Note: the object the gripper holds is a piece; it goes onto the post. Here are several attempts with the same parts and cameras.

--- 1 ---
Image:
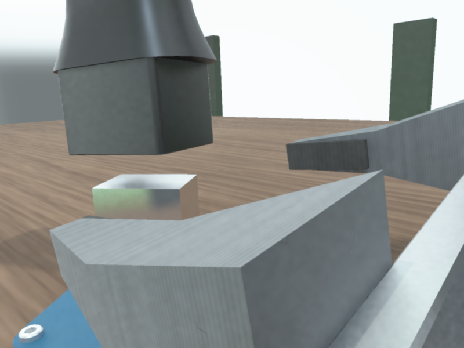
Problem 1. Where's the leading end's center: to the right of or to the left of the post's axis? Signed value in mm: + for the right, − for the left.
0
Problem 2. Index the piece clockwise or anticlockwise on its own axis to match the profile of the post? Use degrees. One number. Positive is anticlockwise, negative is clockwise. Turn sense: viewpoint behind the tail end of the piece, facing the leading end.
17
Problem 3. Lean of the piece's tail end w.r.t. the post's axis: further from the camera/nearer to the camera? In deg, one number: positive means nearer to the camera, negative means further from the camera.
-2
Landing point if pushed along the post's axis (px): (145, 174)
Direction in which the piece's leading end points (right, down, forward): [0.06, 0.98, 0.17]
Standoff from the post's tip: 8 mm

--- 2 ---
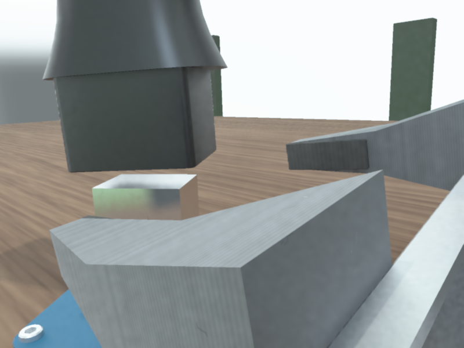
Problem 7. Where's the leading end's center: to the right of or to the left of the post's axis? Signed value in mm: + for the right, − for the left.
1
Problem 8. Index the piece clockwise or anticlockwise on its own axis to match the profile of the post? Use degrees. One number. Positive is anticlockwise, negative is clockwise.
0
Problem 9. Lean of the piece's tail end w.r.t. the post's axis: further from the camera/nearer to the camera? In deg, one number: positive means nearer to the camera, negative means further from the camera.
0
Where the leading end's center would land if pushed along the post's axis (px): (150, 179)
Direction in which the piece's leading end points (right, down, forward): [0.07, 0.97, 0.22]
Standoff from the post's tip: 6 mm

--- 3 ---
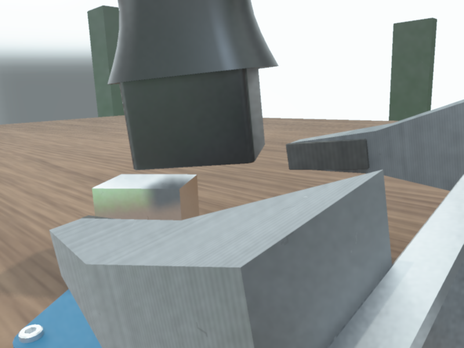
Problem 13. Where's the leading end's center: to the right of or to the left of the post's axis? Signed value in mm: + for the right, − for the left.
17
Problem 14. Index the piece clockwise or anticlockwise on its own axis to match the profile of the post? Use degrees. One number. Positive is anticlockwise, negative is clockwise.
1
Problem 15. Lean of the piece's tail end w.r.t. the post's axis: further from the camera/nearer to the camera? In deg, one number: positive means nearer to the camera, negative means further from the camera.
1
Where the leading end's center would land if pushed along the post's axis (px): (204, 172)
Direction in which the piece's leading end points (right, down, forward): [0.10, 0.97, 0.24]
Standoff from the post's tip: 5 mm

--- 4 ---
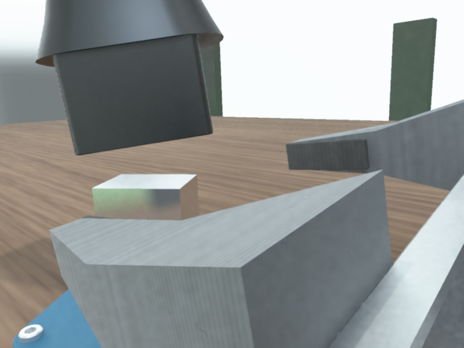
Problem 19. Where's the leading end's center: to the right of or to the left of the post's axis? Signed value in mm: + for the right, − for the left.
2
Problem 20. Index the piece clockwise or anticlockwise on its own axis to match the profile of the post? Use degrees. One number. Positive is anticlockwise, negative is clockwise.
-14
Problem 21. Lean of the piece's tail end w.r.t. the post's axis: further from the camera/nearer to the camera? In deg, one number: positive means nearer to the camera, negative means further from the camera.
-2
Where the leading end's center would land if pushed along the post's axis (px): (154, 179)
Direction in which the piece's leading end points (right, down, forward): [0.15, 0.97, 0.19]
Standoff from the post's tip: 12 mm

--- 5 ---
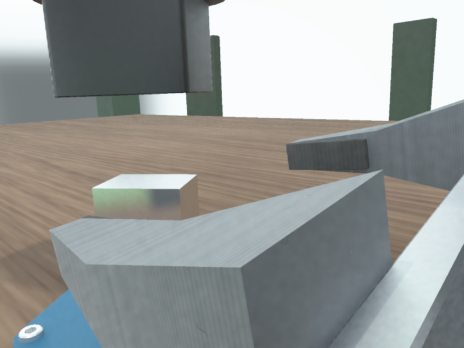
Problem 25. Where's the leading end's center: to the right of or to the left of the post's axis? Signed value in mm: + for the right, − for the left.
0
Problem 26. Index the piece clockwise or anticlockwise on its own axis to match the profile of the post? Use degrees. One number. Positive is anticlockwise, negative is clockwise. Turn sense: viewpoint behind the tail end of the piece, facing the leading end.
0
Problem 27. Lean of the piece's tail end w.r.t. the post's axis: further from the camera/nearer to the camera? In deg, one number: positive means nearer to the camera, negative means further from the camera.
0
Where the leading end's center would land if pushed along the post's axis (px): (147, 180)
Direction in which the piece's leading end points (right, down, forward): [0.04, 0.98, 0.21]
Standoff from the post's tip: 24 mm

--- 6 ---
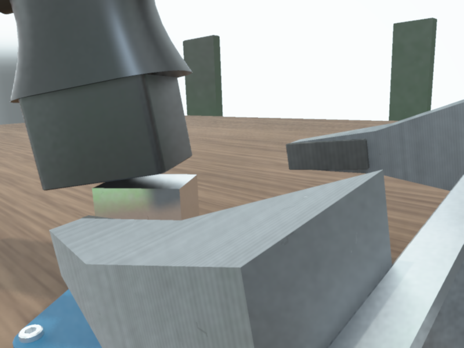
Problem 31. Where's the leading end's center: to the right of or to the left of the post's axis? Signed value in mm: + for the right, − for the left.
-6
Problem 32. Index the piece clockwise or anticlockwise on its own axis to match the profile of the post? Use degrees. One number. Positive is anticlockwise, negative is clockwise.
0
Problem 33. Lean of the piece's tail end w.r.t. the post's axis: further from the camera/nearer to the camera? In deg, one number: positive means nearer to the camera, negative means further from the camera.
-3
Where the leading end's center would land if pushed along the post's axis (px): (124, 180)
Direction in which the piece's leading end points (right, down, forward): [0.17, 0.97, 0.18]
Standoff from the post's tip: 3 mm

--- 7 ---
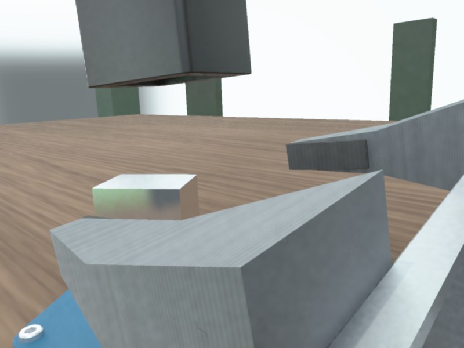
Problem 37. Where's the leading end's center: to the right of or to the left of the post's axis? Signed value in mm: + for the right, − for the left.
8
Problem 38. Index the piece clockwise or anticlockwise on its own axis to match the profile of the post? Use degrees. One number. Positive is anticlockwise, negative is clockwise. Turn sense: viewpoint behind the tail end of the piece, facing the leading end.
23
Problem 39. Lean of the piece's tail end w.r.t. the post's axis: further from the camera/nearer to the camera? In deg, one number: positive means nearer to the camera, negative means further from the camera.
-2
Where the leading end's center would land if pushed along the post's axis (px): (177, 181)
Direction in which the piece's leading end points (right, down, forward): [0.09, 0.98, 0.18]
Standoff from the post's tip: 27 mm

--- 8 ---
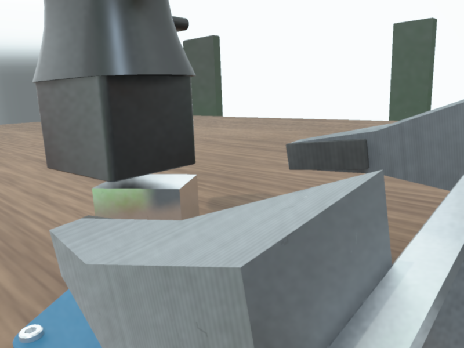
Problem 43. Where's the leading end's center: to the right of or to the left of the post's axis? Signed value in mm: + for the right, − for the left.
-7
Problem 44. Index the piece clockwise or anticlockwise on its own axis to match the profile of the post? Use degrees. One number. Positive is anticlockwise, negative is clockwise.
31
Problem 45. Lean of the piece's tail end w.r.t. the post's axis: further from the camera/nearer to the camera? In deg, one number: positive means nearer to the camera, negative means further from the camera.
0
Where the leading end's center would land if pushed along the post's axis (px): (122, 180)
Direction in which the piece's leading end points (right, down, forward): [0.04, 0.98, 0.21]
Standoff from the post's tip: 4 mm
